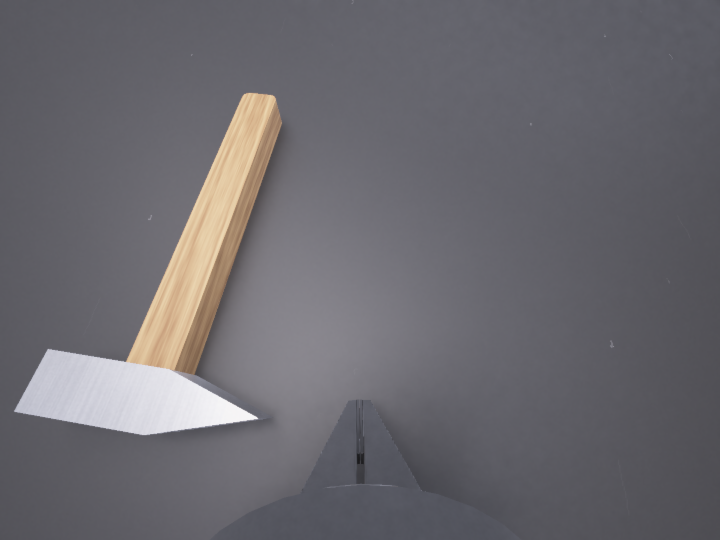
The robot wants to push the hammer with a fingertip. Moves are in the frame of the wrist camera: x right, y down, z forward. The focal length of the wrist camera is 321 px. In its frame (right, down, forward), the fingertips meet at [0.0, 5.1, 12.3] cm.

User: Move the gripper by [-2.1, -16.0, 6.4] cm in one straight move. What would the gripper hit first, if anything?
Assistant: Nothing
